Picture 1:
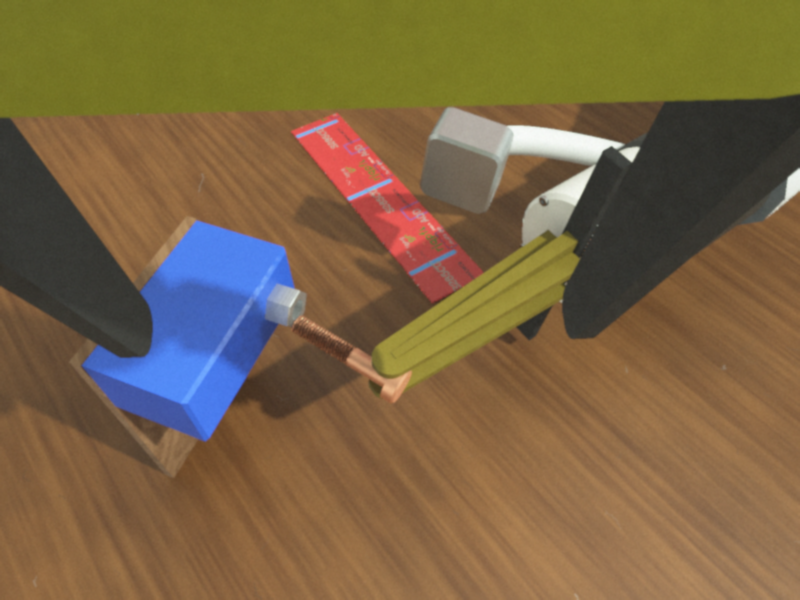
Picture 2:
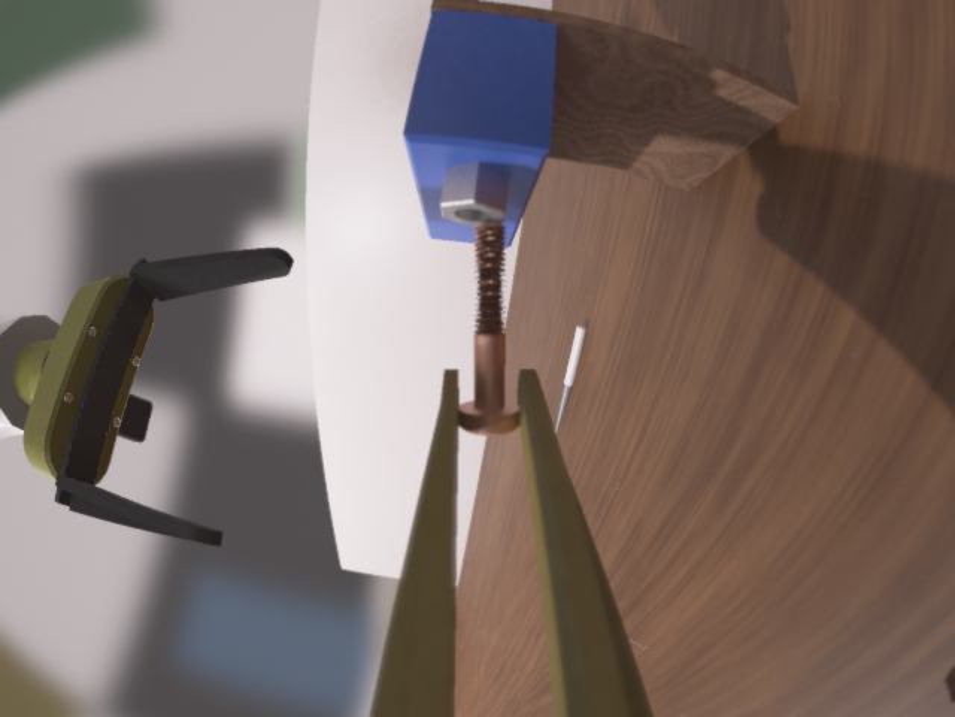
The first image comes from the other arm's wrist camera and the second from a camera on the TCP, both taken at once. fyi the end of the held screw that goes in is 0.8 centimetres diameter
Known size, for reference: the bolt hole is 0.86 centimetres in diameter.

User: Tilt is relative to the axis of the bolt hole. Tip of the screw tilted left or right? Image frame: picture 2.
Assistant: Left

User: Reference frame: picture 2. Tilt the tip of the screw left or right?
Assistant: Right

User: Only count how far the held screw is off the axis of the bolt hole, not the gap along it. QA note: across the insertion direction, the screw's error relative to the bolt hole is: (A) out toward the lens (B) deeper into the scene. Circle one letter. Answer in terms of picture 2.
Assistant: B

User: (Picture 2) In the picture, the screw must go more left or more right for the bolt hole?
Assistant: More left

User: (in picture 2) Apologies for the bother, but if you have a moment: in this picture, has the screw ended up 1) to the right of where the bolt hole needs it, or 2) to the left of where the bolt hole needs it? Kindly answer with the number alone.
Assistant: 1

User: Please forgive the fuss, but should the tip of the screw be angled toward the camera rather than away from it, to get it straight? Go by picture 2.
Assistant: No
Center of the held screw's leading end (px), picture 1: (297, 323)
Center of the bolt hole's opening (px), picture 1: (297, 309)
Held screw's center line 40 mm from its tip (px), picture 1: (381, 374)
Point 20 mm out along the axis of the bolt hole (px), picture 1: (343, 324)
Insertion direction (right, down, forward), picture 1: [-0.93, -0.29, 0.23]
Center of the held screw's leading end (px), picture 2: (490, 226)
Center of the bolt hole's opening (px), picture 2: (472, 215)
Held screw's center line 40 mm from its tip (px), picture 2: (489, 391)
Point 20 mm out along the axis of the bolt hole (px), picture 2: (461, 299)
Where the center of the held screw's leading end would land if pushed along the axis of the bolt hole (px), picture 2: (490, 222)
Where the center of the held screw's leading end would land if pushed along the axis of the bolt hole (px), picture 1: (295, 322)

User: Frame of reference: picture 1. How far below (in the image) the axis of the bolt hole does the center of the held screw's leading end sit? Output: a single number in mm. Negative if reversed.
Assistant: 5.2
